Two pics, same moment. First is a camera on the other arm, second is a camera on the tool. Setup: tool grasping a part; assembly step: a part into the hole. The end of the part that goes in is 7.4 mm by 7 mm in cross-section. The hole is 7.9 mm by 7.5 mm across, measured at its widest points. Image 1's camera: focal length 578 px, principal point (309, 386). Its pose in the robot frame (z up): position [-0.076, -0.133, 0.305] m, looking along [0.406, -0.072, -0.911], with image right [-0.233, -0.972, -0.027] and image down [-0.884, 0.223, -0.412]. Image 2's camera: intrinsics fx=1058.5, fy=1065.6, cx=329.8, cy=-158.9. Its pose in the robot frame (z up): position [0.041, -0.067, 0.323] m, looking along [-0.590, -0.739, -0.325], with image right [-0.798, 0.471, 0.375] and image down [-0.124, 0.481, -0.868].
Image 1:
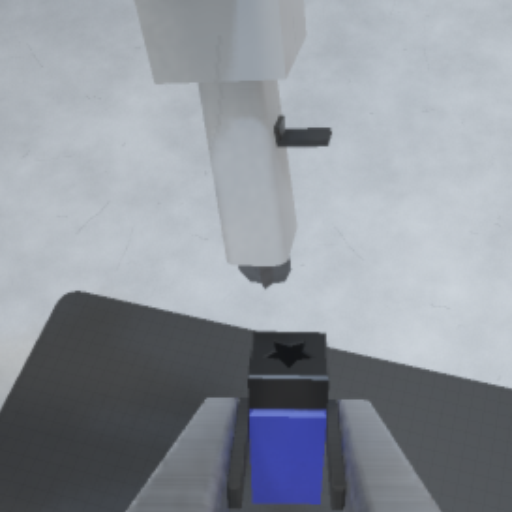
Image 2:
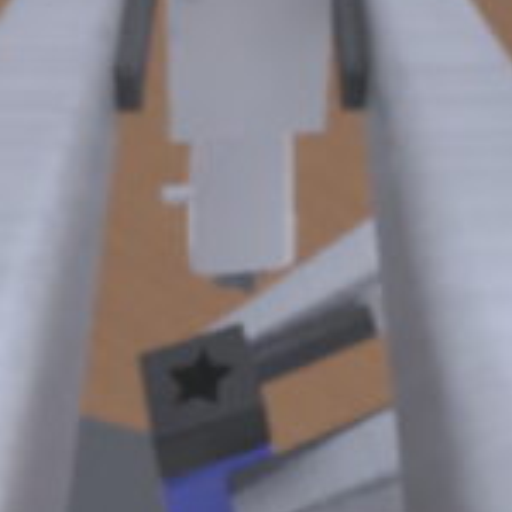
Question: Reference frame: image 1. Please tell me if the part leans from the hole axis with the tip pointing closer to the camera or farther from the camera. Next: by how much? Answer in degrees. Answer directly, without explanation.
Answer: Farther, 6°
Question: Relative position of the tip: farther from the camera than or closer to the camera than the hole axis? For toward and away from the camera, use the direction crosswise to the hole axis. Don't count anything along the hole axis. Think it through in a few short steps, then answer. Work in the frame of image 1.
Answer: Image 1: tip at (268, 278), hole at (289, 352)
Image 2: tip at (240, 276), hole at (199, 378)
Let g be the gap along the axis, d the offset away from image 1's camera, and s the offset to the right in image 1
s ≈ -3.2 mm
In image 1 it looks 10.3 mm out along the axis: 0.82 g + 0.57 d + 0.01 s = 10.3
In image 2 it looks 6.7 mm across the axis (right is positive): -1.0 d - 0.04 s = 6.7
Solving: g = 17.2 mm, d = -6.6 mm
So: Closer
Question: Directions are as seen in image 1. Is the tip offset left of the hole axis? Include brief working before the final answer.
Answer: Tip at (268, 278), hole at (289, 352)
Gap along the axis ≈ 17.2 mm
Pushed straight in, it lands at (269, 375)
Its miss has a component of 19.8 px left
Scale that way ≈ 6.12 px/mm
Offset = 19.8 / 6.12 = 3.2 mm
So: Yes
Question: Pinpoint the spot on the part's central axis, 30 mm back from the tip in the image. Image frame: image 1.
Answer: (232, 37)
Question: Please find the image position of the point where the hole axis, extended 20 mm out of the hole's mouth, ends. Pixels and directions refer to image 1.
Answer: (291, 240)
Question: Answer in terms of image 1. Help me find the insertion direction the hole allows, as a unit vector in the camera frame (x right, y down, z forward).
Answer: [-0.04, 0.78, 0.62]
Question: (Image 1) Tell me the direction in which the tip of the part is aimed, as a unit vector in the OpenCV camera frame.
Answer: [0.07, 0.71, 0.70]
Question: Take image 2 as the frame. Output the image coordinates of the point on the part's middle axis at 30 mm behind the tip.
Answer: (242, 72)
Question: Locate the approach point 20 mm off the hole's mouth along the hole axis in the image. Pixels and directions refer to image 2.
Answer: (174, 255)
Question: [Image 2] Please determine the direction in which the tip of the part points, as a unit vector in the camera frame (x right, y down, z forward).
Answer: [-0.05, 0.87, 0.49]
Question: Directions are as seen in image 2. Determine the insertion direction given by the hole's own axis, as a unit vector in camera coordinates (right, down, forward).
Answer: [0.09, 0.90, 0.42]
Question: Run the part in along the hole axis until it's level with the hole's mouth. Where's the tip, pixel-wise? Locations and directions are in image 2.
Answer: (257, 381)
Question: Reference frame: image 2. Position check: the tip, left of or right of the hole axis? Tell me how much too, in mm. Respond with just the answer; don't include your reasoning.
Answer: Right, 6.8 mm
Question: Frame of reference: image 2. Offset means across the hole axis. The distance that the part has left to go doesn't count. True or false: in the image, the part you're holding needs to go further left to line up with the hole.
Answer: True
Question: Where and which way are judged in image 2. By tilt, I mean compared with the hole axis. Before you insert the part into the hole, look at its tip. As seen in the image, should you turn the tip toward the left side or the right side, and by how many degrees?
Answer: The right side, 7 degrees
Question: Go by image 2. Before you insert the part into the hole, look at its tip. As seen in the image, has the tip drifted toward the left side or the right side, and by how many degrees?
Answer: The left side, 7 degrees
